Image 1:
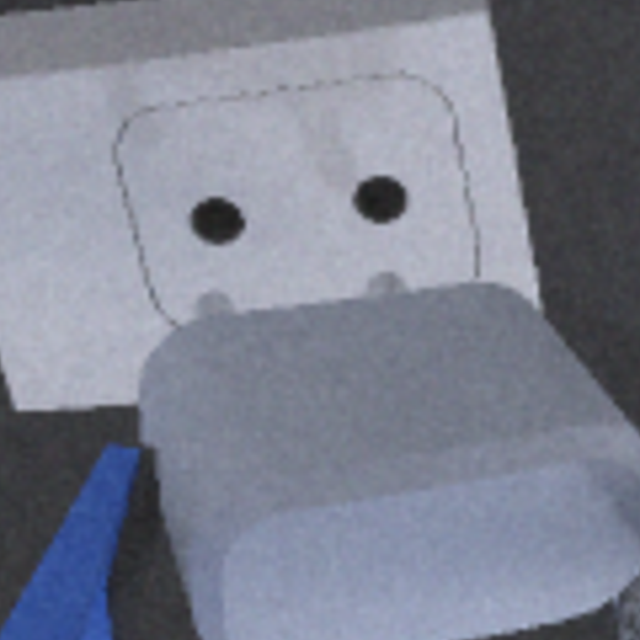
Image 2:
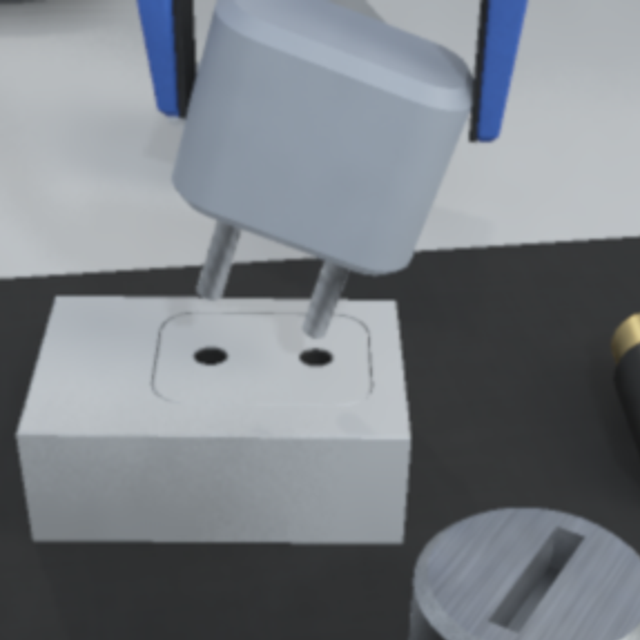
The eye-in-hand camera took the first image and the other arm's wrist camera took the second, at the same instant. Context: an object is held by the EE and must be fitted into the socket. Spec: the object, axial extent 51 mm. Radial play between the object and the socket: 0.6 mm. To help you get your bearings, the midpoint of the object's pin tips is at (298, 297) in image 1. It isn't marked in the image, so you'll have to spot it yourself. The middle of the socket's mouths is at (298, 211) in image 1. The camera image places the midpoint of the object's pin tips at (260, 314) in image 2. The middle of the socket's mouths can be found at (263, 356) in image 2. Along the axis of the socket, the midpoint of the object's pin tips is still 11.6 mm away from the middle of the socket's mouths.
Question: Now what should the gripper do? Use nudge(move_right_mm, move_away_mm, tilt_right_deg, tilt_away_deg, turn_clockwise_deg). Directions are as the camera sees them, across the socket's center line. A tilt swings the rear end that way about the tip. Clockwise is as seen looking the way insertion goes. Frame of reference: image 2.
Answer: nudge(0.4, 4.9, -16, 2, -10)
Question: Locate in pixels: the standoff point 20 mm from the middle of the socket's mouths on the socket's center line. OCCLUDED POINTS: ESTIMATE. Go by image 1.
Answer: (287, 296)
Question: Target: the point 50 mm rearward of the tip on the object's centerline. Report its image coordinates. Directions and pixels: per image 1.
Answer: (438, 563)
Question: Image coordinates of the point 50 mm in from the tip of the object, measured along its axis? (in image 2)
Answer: (351, 37)
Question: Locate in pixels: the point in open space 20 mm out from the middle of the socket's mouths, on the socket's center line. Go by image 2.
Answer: (262, 256)
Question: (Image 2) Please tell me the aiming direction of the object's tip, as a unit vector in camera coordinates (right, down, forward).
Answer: [-0.31, 0.71, 0.63]
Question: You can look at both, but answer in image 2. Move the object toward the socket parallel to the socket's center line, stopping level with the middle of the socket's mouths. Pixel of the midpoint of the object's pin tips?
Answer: (261, 371)
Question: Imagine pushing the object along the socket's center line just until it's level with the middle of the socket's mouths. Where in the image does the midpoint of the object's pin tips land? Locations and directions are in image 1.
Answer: (304, 248)
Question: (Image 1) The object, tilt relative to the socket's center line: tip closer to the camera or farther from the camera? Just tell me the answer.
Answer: Farther
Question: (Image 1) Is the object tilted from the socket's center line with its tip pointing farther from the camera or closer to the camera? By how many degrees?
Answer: Farther, 3°
